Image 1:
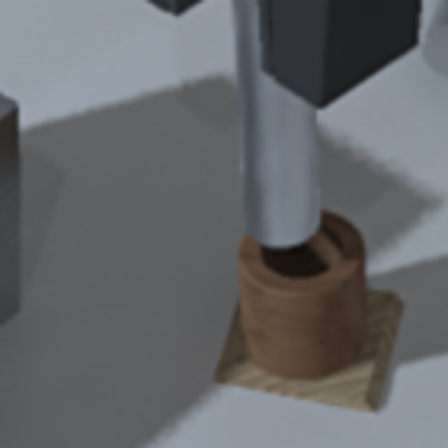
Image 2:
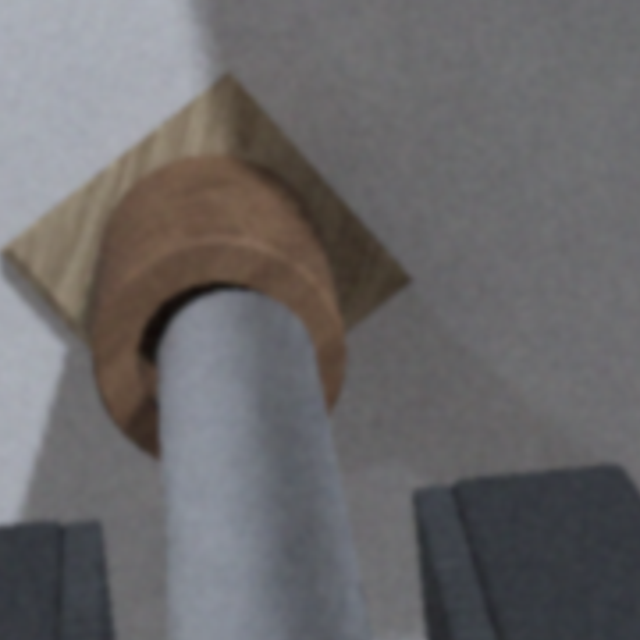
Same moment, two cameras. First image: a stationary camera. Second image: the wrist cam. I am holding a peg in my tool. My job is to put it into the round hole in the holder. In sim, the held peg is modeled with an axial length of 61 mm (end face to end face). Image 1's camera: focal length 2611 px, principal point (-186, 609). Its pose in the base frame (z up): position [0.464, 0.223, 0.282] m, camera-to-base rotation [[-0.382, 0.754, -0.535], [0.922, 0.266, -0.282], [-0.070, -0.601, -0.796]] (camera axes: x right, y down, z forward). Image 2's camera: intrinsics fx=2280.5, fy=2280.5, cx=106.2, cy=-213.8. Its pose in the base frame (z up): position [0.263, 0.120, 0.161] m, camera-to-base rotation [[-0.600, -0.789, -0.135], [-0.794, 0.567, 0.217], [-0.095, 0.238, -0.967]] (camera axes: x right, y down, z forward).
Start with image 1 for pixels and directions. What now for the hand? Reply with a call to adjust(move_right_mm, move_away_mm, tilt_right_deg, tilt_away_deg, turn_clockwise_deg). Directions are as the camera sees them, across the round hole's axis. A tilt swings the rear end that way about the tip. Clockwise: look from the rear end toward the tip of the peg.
adjust(2.5, 0.7, 0, -1, 0)
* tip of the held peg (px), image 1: (281, 220)
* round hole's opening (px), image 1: (301, 249)
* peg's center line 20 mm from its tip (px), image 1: (277, 106)
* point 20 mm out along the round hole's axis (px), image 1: (298, 140)
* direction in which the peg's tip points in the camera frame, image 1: [0.17, 0.63, 0.76]
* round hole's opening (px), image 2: (219, 359)
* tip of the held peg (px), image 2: (236, 364)
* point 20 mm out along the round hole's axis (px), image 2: (229, 499)
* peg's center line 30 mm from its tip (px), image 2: (266, 610)
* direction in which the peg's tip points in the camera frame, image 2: [0.00, -0.18, 0.98]
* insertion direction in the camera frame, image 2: [0.02, -0.17, 0.98]
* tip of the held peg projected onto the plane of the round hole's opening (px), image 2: (232, 325)
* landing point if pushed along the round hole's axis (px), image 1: (282, 254)
